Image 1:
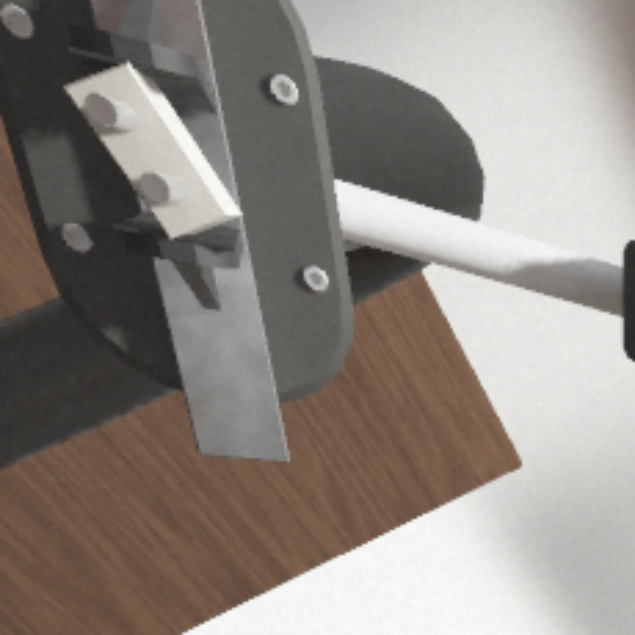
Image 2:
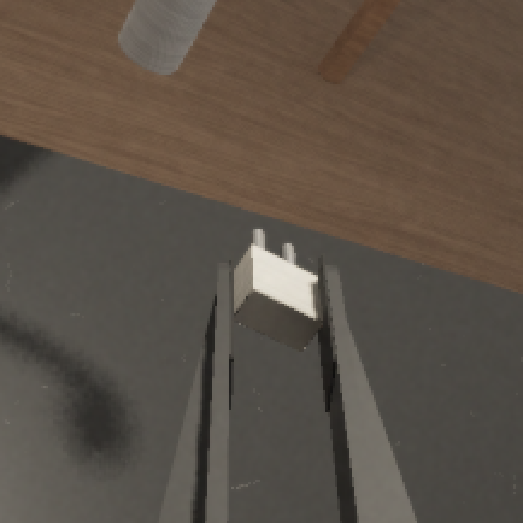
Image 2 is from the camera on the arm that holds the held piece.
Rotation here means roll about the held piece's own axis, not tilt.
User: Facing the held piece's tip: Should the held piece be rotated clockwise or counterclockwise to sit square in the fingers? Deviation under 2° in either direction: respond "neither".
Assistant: Clockwise

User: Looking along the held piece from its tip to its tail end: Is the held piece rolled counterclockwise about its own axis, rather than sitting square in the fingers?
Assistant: Yes

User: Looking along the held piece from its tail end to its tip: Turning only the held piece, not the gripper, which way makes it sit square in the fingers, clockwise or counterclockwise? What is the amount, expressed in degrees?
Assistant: Counterclockwise, 28°
